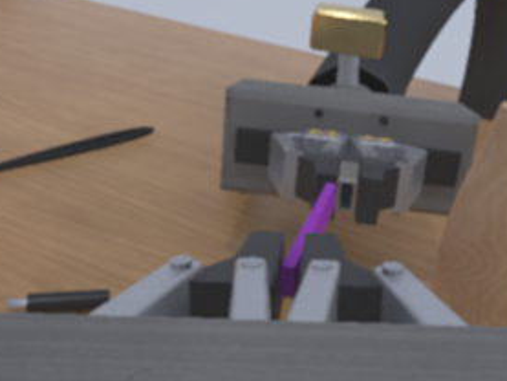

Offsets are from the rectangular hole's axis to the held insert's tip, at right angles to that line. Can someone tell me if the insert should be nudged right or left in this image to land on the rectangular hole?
It should be nudged right.

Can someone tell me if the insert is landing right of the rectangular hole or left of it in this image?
It's landing left of it.

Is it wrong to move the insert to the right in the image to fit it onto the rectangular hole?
No

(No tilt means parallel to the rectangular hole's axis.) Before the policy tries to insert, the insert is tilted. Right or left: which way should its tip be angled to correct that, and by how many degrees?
Left, 5.1 degrees

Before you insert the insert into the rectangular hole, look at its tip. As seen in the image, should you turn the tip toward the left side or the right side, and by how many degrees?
The left side, 5.1 degrees

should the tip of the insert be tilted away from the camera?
yes

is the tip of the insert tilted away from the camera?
no

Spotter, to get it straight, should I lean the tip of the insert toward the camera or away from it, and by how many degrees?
Away from the camera, 1.9°
